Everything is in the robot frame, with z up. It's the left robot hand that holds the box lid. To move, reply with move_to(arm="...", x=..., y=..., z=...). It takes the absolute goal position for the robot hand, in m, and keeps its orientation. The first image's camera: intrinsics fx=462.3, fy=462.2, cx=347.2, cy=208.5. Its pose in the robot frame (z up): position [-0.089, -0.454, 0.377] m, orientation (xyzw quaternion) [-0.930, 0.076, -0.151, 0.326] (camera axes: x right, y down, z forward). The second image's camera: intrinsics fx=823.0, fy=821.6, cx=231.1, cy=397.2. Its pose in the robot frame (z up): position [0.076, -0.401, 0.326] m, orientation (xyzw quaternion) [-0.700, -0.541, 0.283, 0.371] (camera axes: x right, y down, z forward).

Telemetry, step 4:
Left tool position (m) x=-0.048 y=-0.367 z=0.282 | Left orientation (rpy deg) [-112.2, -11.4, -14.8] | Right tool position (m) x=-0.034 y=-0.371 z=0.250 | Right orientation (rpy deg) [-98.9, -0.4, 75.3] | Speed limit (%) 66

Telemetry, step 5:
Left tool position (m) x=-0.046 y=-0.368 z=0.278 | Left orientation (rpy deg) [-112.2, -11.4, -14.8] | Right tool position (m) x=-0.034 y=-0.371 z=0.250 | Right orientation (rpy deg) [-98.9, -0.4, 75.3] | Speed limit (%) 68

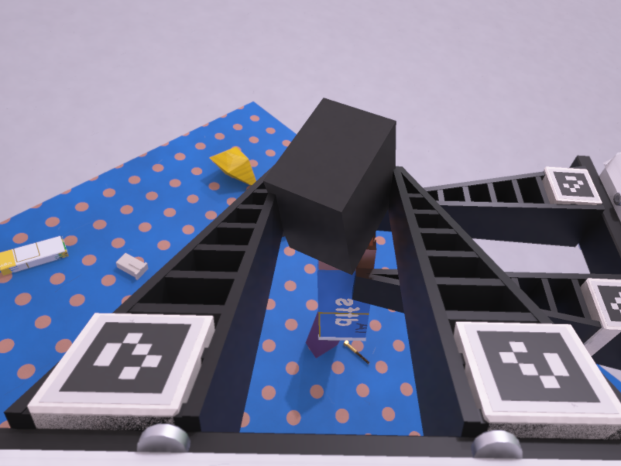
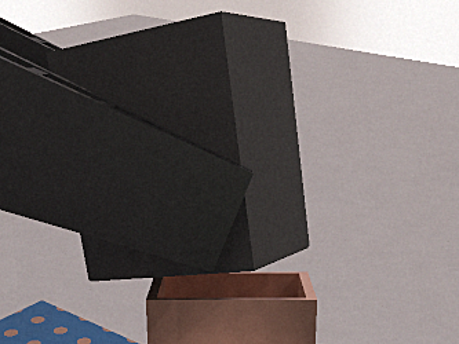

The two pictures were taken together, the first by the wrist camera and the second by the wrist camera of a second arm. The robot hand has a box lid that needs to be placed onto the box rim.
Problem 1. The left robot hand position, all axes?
x=-0.046 y=-0.368 z=0.278
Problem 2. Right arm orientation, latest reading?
[-98.9, -0.4, 75.3]
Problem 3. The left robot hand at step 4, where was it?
x=-0.048 y=-0.367 z=0.282
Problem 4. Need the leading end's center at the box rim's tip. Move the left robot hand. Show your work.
Now at x=-0.046 y=-0.368 z=0.278
Move by x=0.003 y=0.004 z=-0.003
x: -0.046 + 0.003 = -0.043
y: -0.368 + 0.004 = -0.364
z: 0.278 - 0.003 = 0.275
Answer: move_to(arm="left", x=-0.043, y=-0.364, z=0.275)
